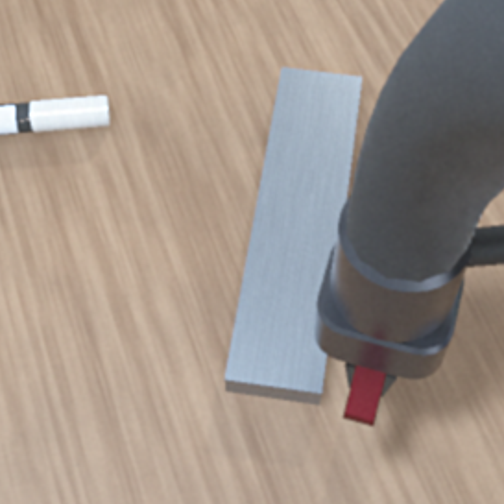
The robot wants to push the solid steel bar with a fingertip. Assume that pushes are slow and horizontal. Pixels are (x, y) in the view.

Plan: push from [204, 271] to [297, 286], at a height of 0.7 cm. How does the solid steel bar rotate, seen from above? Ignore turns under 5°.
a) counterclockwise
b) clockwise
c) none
a
